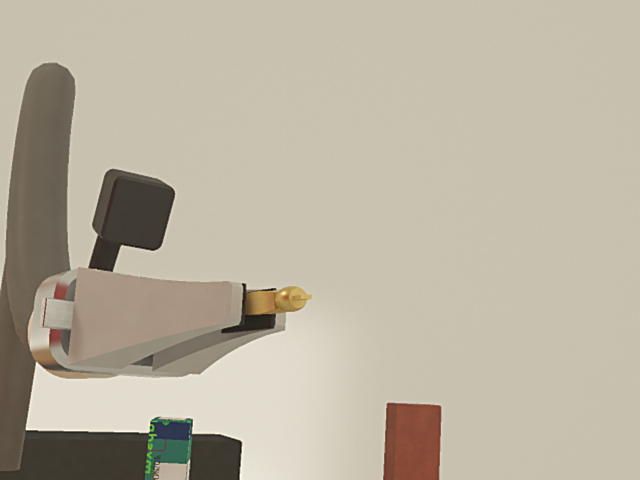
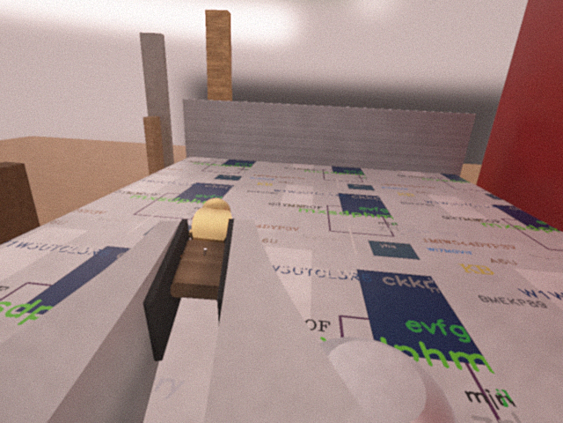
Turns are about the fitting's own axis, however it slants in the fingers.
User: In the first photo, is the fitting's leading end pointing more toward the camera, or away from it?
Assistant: toward
